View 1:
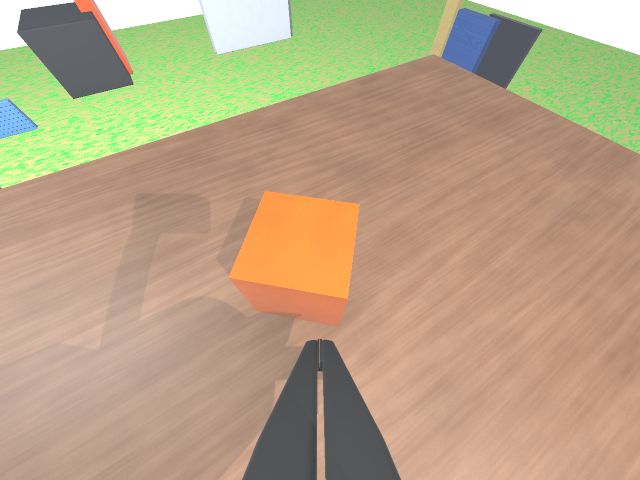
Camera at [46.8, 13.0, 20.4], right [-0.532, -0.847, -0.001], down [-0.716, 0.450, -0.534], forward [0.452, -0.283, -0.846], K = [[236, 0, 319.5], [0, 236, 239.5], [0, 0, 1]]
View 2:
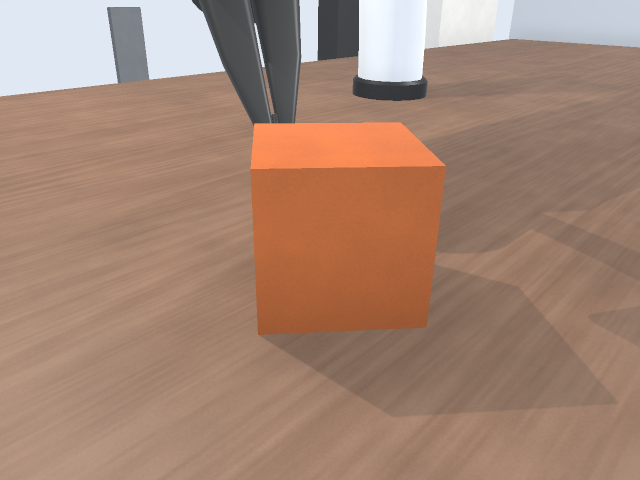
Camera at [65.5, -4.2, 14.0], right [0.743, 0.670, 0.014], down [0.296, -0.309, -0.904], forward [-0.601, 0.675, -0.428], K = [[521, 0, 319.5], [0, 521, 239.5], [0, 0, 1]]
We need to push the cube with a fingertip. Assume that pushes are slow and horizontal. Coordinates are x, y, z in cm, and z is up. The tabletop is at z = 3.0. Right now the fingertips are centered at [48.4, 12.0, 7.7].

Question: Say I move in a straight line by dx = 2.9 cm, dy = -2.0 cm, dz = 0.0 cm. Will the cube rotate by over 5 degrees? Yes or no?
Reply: Yes

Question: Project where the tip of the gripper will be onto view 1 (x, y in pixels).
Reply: [322, 277]

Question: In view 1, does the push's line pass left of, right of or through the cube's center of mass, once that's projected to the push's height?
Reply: Right of it
